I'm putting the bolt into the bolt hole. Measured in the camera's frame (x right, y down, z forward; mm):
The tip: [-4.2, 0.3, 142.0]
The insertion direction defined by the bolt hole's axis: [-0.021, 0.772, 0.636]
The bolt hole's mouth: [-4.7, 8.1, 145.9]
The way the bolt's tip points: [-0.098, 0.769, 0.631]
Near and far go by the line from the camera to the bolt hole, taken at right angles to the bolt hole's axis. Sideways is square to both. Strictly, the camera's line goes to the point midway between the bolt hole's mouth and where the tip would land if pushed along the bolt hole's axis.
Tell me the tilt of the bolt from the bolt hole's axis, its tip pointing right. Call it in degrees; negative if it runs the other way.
-4
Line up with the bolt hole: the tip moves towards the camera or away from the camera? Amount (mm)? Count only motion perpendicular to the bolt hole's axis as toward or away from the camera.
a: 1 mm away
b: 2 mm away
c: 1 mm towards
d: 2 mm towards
d
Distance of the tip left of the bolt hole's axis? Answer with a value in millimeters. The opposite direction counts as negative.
0
